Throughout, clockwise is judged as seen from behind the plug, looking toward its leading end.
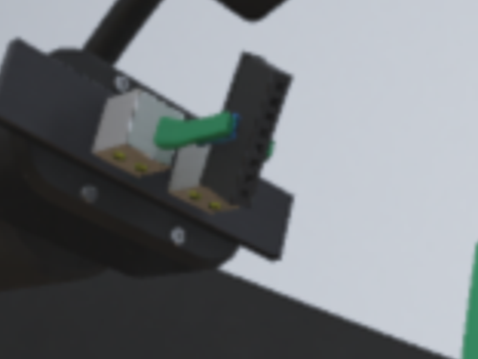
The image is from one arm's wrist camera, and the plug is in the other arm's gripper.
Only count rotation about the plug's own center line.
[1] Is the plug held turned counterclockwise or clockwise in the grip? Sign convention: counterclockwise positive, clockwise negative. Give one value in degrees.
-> -14.4
